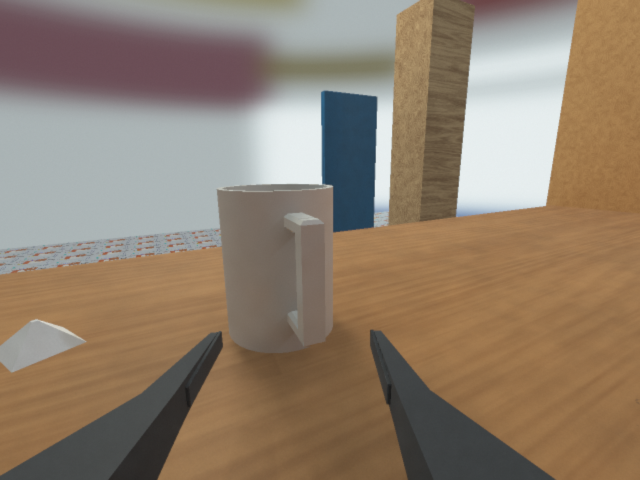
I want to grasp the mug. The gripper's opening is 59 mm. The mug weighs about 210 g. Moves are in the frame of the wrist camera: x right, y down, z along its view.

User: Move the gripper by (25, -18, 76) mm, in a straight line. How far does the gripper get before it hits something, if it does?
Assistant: About 57 mm

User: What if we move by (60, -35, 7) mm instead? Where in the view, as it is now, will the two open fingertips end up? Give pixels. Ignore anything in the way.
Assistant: (370, 250) and (509, 248)
